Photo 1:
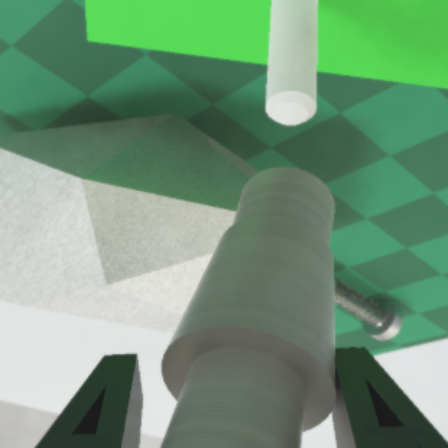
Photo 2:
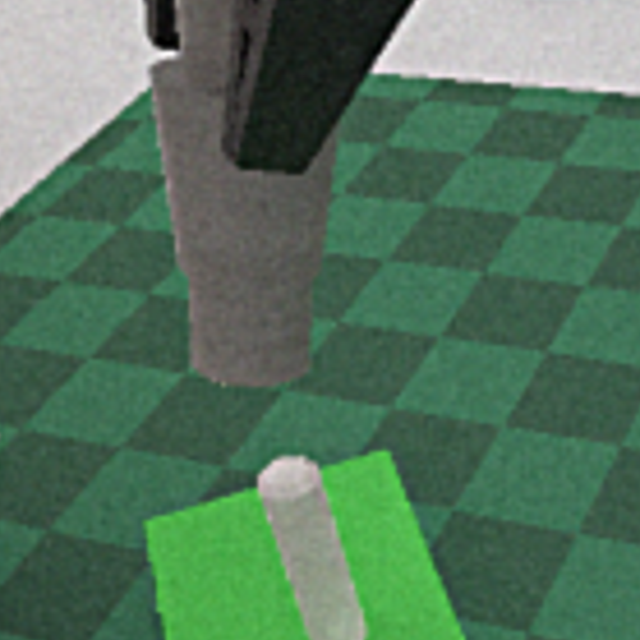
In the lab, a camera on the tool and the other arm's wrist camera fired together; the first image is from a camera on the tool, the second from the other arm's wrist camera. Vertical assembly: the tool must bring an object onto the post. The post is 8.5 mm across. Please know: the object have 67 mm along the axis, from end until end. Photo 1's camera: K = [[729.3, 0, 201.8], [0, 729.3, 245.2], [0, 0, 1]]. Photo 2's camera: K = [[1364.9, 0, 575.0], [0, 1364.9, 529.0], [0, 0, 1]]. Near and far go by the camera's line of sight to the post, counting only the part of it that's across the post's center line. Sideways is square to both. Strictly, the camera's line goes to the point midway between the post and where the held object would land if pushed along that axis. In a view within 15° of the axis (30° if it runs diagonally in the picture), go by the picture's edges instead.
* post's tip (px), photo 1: (290, 114)
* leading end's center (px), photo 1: (287, 203)
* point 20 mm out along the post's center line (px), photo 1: (287, 215)
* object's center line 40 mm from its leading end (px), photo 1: (238, 420)
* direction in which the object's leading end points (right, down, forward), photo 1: [0.23, -0.67, 0.71]
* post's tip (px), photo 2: (285, 471)
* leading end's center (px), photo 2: (252, 363)
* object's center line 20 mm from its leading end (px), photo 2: (250, 206)
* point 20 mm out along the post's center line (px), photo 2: (247, 351)
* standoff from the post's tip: 18.0 mm
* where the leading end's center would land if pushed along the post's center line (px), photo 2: (286, 471)
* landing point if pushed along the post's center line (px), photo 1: (290, 113)
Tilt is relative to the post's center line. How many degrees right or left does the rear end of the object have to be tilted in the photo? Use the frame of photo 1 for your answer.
6.9° right.
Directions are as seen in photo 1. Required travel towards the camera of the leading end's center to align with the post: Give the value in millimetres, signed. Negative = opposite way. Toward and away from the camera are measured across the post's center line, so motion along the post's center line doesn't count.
-0.1
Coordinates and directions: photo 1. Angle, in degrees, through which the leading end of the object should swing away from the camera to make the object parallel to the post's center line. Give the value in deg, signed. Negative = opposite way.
-17.1
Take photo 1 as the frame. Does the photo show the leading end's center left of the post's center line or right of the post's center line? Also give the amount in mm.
0.0 mm
